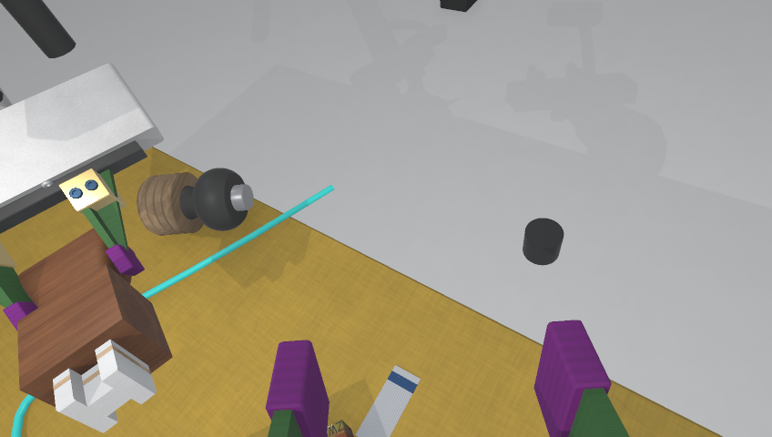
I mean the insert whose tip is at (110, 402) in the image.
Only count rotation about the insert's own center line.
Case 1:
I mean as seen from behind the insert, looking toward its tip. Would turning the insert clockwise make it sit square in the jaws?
no
